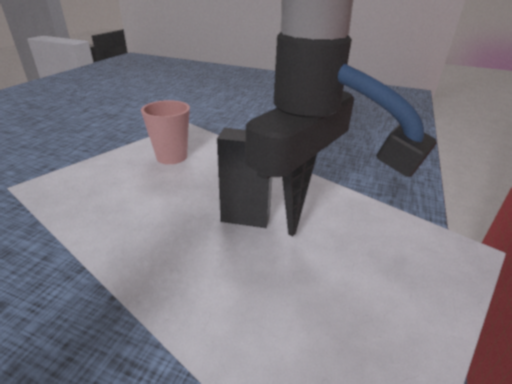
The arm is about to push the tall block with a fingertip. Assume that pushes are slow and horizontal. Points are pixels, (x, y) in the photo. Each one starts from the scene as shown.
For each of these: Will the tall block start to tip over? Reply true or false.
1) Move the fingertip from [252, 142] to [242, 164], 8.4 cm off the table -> true
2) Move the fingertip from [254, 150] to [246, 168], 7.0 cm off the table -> true
